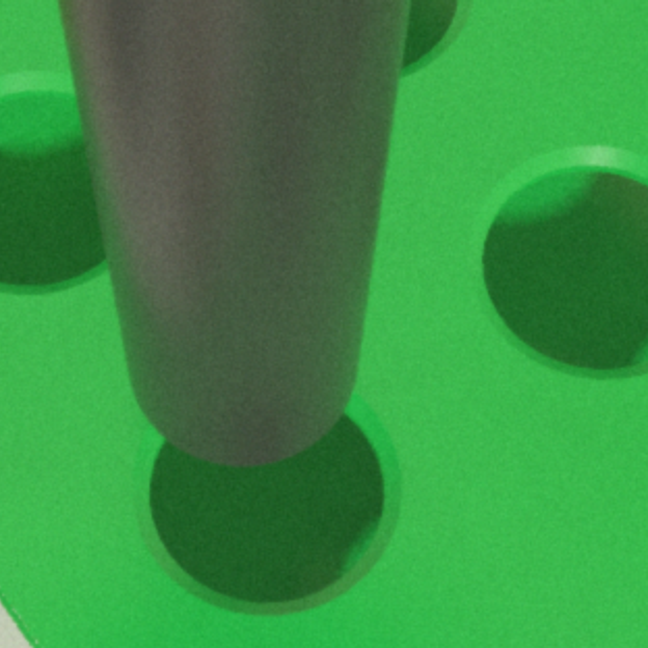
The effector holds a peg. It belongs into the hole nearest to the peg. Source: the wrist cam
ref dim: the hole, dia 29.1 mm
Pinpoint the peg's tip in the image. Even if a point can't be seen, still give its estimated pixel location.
[243, 364]

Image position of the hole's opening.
[266, 485]

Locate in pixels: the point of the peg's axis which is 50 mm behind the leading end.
[237, 136]

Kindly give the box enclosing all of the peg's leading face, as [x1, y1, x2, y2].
[145, 276, 340, 455]

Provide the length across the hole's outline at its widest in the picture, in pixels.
237 px

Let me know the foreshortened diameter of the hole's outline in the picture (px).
222 px

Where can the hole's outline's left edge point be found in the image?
[148, 486]

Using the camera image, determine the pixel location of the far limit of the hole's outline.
[265, 375]

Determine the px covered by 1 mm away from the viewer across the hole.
7.7

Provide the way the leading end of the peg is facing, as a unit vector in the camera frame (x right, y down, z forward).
[0.02, 0.30, 0.95]

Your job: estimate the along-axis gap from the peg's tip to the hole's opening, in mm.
11 mm

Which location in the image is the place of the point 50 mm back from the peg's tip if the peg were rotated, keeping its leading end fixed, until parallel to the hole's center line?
[237, 136]

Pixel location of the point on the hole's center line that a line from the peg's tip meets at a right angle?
[267, 455]

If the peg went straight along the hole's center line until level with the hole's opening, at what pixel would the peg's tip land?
[243, 398]

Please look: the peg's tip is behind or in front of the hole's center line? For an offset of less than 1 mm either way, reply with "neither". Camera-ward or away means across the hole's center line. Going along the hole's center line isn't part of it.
behind

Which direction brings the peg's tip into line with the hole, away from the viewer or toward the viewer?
toward

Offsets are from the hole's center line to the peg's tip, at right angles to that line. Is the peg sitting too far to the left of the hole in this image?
Yes

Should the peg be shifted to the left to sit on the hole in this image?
No

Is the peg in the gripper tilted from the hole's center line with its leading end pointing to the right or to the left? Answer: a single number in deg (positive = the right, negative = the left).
0

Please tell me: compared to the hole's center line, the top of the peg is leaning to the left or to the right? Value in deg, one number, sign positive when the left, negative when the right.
0

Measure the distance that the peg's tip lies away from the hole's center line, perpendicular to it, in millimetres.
12 mm
